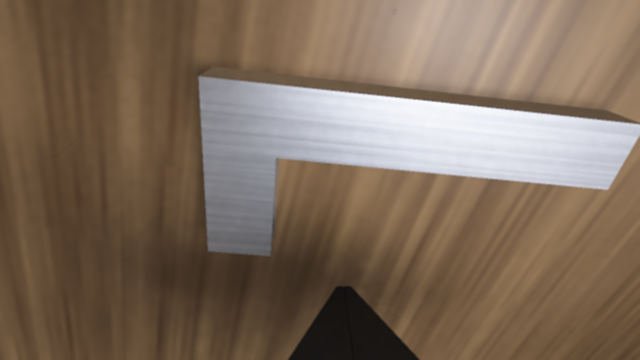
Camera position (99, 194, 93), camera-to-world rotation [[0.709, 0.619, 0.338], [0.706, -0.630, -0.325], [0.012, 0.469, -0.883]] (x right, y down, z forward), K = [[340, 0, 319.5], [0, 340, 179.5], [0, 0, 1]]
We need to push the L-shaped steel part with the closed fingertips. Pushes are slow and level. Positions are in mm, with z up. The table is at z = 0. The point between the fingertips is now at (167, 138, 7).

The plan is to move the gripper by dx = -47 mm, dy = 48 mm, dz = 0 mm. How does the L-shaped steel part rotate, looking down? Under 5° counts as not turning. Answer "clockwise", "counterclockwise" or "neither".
clockwise
